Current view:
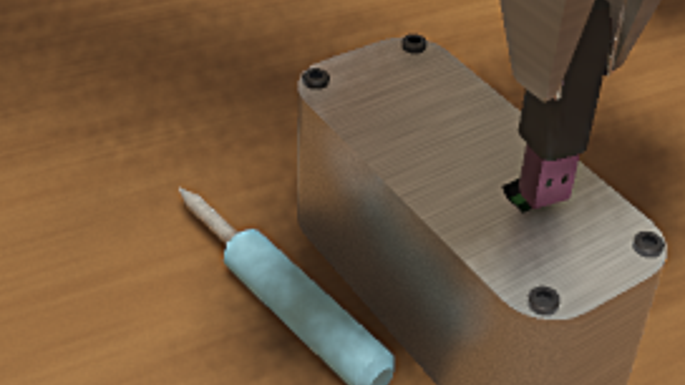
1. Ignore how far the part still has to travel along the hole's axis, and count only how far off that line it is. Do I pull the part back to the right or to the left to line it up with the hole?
left
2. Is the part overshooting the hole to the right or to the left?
right
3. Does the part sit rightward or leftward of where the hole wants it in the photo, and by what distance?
Rightward, 2.6 mm
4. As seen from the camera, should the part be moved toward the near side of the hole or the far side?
far
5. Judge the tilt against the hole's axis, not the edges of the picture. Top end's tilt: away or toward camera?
away
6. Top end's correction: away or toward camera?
toward
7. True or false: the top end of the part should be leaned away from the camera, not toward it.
False
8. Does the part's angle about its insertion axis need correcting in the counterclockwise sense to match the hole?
Yes.
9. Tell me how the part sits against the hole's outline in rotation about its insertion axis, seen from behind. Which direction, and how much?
Clockwise, 9 degrees
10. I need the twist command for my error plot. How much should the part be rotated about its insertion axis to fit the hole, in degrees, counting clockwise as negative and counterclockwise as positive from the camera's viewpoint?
9°
